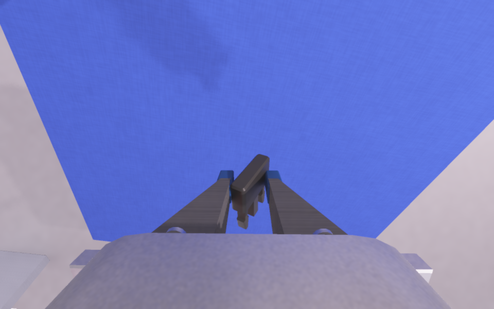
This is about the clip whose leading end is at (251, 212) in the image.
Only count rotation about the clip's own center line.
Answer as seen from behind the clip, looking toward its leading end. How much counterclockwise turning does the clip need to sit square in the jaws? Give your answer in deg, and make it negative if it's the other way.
28
